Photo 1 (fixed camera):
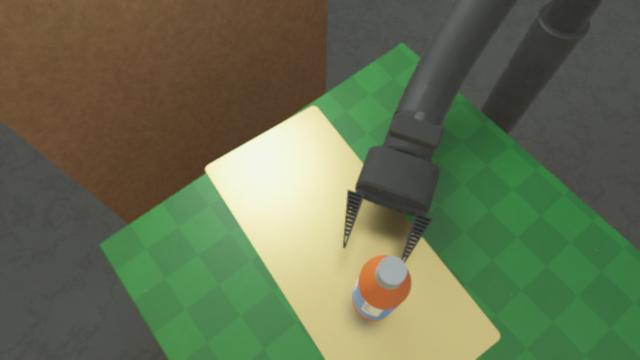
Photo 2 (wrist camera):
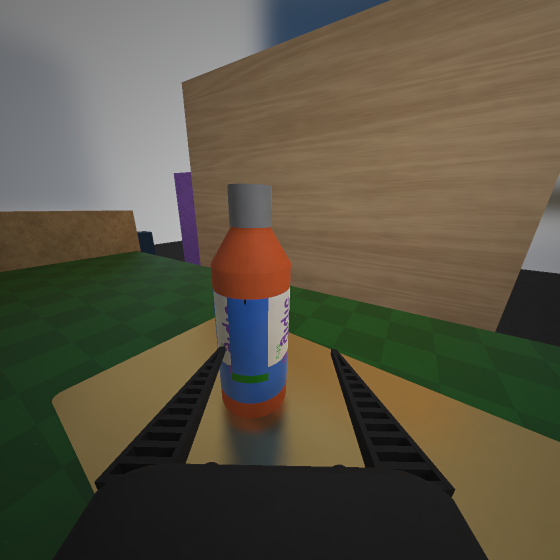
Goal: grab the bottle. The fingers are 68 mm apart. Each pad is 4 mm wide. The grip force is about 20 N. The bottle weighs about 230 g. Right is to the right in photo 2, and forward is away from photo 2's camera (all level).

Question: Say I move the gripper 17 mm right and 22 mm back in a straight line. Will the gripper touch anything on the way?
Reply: No
